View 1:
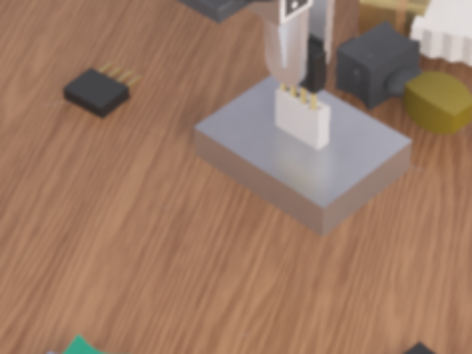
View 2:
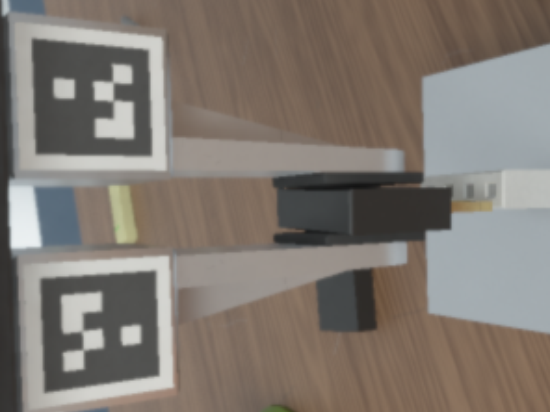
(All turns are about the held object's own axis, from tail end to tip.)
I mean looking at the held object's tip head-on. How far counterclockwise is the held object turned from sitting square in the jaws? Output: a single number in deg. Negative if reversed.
3

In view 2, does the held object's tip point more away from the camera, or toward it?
away

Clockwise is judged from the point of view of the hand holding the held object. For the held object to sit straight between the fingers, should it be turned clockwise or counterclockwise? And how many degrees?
3° counterclockwise
